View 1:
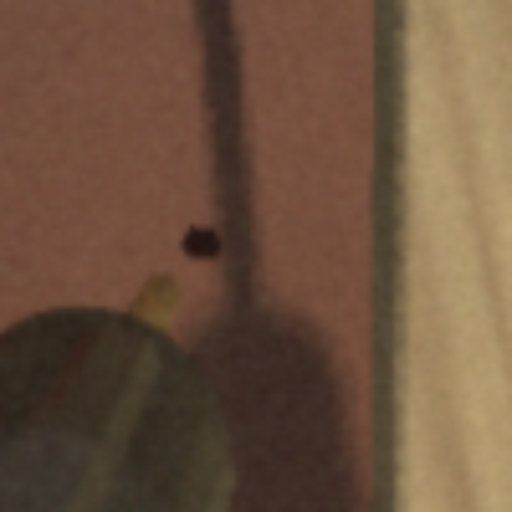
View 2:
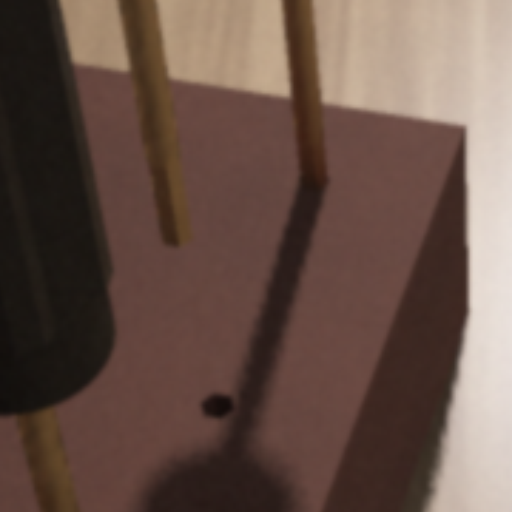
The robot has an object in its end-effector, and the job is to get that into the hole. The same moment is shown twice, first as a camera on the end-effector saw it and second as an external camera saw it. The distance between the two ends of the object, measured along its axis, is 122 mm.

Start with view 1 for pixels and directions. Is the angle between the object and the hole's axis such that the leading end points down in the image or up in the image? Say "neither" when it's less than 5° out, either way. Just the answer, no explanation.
neither
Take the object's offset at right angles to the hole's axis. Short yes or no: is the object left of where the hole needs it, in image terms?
Yes
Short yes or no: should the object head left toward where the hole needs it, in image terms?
No
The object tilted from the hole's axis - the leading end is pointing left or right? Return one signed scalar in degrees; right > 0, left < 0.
0
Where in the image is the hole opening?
(201, 245)
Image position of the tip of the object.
(161, 291)
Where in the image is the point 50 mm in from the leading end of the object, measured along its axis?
(80, 457)
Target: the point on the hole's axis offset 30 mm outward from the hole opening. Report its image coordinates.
(172, 309)
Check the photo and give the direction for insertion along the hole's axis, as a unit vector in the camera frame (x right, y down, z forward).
[0.02, -0.31, 0.95]
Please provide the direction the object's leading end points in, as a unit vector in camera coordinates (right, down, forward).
[0.02, -0.31, 0.95]
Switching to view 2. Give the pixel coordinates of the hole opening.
(217, 406)
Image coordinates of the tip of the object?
(176, 237)
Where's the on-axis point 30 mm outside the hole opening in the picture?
(181, 178)
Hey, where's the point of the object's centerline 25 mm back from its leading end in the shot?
(139, 17)
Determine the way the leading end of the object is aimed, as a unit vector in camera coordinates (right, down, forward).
[0.03, 0.63, 0.78]
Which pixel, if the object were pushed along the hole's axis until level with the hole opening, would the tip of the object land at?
(204, 403)
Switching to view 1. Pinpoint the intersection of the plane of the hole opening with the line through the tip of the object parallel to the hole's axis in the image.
(184, 246)
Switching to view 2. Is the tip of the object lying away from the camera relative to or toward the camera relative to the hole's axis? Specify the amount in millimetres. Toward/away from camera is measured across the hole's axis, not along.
Away, 0.5 mm
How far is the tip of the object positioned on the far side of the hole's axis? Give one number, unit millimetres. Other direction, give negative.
+0.5
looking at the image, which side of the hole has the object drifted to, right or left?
left
